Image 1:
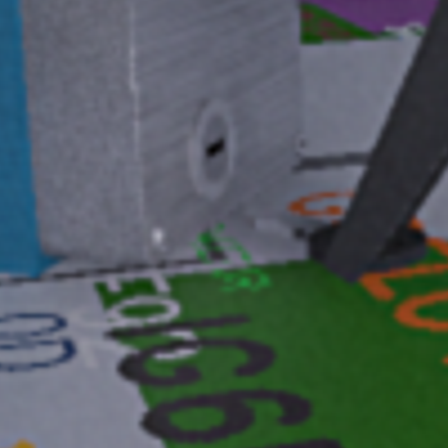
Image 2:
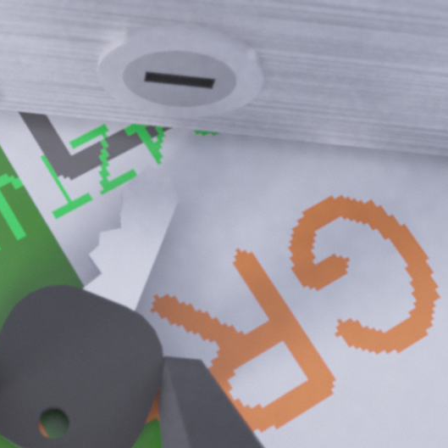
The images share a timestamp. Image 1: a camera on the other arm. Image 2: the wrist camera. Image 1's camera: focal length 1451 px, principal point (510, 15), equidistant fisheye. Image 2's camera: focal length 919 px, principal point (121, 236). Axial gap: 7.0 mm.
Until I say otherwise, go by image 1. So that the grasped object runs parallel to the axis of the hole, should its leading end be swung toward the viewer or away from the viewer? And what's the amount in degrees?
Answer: Toward, 15 degrees
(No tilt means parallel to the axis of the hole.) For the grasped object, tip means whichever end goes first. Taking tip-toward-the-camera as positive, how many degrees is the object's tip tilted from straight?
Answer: -15 degrees
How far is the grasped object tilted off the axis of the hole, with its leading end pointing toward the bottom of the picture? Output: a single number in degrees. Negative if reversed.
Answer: -8
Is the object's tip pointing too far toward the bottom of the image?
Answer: No
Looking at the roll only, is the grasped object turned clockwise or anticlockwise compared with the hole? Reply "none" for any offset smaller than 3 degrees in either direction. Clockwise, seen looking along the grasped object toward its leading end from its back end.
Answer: none
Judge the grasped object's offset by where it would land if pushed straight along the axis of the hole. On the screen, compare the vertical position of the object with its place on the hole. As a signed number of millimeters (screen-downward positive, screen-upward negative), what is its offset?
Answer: +13.6 mm
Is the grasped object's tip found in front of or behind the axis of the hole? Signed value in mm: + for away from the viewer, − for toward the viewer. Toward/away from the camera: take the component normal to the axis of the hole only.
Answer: +3.0
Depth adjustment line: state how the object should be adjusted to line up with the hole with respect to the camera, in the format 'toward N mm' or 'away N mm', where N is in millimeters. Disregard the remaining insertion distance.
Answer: toward 3.0 mm
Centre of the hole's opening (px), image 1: (215, 148)
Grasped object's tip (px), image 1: (247, 215)
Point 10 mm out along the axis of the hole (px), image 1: (259, 150)
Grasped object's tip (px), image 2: (156, 171)
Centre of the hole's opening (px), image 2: (179, 79)
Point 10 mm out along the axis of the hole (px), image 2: (174, 151)
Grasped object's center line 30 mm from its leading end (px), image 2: (74, 372)
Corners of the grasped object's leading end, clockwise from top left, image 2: (148, 165), (166, 172), (164, 177), (147, 171)
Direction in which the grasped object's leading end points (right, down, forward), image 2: [0.37, -0.89, 0.27]
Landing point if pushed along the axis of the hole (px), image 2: (160, 126)
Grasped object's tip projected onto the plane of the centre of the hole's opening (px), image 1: (217, 213)
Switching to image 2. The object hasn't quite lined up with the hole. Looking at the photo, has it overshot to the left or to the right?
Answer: It has overshot to the left.
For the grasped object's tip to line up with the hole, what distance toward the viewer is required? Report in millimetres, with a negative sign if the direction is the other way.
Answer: +13.8
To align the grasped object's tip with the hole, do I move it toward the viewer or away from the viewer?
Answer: Toward
